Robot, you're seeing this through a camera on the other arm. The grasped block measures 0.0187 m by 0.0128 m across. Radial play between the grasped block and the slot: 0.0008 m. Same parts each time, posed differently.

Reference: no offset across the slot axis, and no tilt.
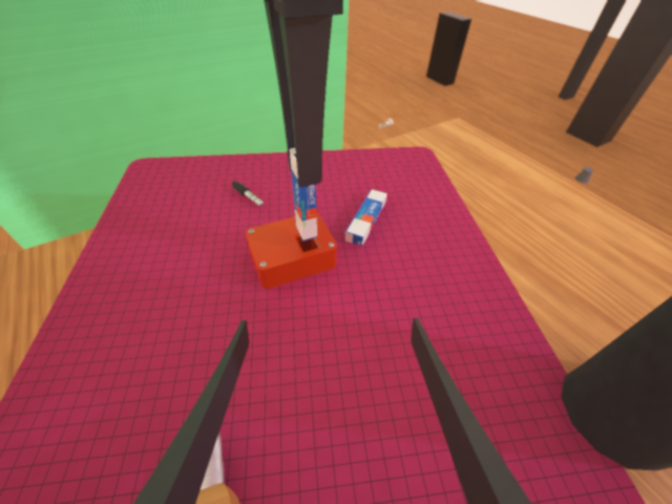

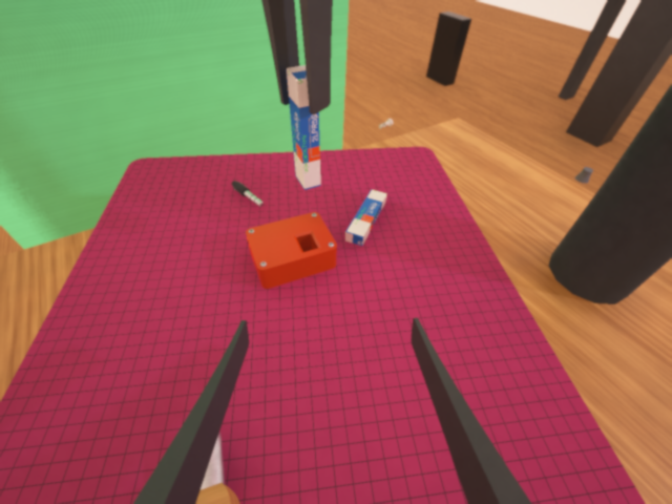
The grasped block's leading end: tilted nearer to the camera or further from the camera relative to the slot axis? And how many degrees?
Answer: Further, 1°
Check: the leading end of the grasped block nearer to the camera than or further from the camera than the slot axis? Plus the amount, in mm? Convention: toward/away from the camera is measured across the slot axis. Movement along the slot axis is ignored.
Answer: Nearer, 0.8 mm
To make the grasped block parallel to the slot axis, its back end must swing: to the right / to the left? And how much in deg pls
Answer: Right, 1°
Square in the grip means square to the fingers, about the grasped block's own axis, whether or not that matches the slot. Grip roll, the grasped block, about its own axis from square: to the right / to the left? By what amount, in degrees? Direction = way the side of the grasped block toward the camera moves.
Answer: Left, 27°
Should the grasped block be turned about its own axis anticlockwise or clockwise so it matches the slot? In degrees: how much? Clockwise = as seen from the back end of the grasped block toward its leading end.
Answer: Clockwise, 2°
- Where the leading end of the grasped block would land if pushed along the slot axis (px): [310, 241]
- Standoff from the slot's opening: 65.9 mm

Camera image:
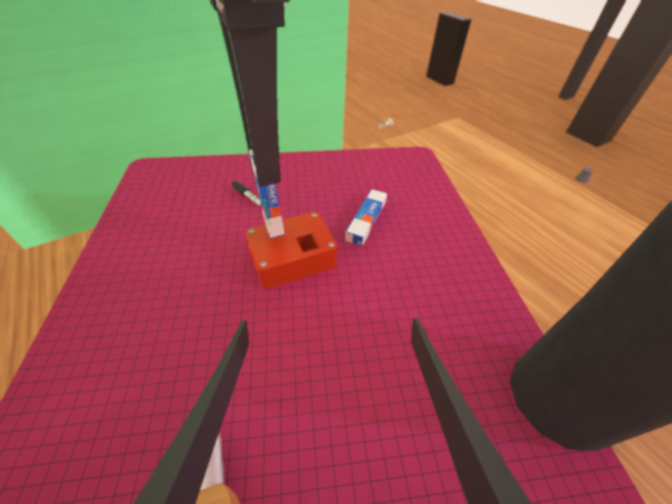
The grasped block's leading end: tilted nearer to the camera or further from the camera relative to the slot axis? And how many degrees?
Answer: Nearer, 1°
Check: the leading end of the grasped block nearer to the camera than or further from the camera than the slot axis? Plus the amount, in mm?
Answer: Further, 14.0 mm
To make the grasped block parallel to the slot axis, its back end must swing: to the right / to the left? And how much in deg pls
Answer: Right, 2°
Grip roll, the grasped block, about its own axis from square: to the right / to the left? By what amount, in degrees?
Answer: Left, 2°
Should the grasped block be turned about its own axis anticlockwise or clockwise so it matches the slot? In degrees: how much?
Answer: Anticlockwise, 2°
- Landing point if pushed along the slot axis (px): [275, 233]
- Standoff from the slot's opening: 4.2 mm

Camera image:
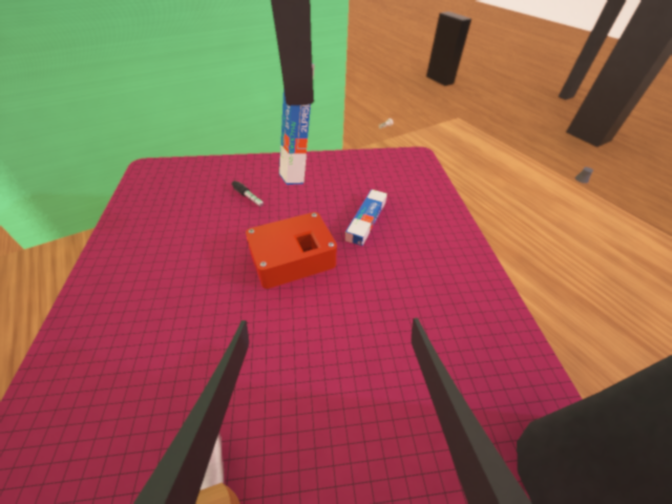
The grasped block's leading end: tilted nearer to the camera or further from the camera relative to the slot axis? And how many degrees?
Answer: Nearer, 12°
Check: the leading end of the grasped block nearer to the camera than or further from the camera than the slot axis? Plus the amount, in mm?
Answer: Nearer, 2.8 mm
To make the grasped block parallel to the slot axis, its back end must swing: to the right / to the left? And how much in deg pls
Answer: Left, 8°
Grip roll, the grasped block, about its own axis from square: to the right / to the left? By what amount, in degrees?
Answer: Right, 15°
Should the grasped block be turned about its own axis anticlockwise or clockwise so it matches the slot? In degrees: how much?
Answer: 0°
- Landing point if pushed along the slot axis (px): [297, 244]
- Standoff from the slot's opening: 69.6 mm

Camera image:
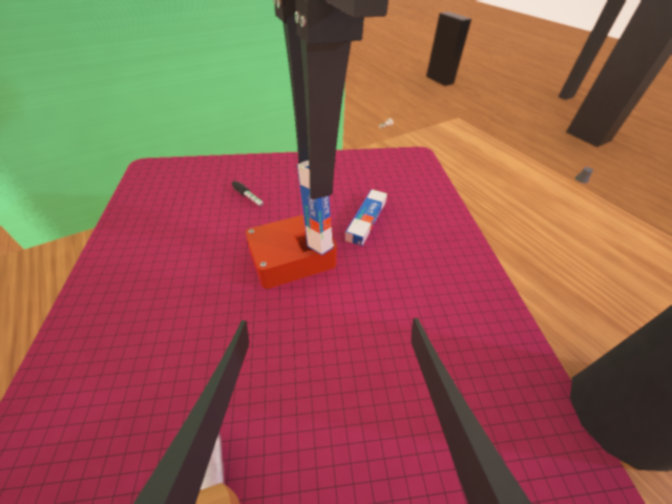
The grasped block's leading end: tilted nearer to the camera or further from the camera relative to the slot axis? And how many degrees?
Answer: Nearer, 9°
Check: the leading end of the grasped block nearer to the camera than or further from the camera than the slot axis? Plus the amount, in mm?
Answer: Nearer, 9.9 mm
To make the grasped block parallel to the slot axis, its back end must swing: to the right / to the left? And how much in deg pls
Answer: Right, 4°
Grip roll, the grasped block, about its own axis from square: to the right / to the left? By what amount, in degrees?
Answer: Right, 22°
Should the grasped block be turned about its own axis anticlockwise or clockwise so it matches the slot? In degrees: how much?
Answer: Clockwise, 22°
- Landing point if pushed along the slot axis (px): [320, 248]
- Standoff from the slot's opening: 1.9 mm

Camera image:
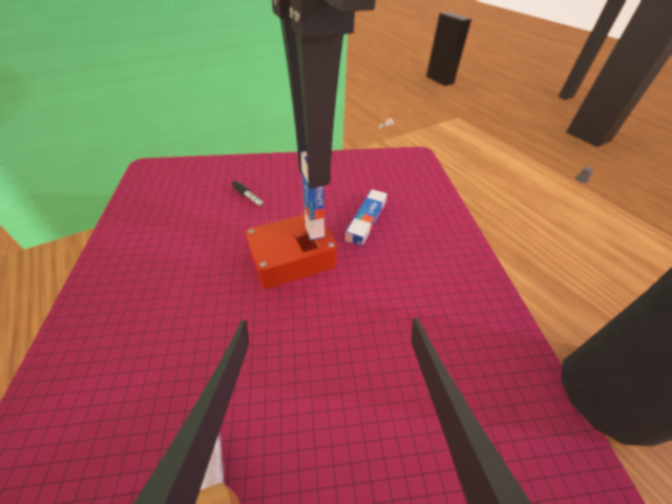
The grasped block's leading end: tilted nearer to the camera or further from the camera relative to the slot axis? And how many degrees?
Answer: Nearer, 2°
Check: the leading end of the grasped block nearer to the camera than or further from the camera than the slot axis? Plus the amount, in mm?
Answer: Further, 10.7 mm
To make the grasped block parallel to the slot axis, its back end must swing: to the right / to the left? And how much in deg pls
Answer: 0°
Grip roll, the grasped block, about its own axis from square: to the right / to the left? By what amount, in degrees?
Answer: Left, 5°
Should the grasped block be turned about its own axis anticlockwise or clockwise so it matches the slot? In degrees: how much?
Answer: Anticlockwise, 5°
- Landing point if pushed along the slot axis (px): [314, 232]
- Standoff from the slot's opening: 0.5 mm
